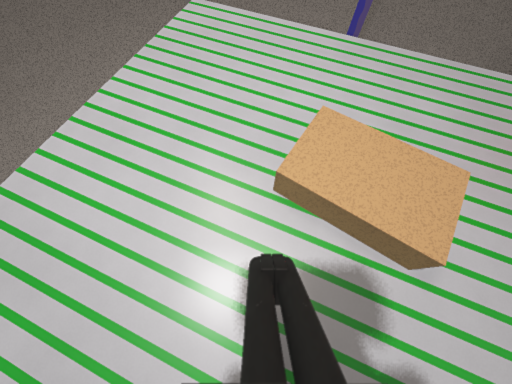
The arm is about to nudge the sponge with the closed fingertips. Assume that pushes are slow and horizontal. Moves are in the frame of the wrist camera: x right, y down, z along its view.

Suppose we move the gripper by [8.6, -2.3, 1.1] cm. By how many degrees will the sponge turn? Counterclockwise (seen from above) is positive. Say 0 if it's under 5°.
27

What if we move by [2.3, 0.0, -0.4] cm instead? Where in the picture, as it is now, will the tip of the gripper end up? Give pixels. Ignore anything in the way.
[310, 270]
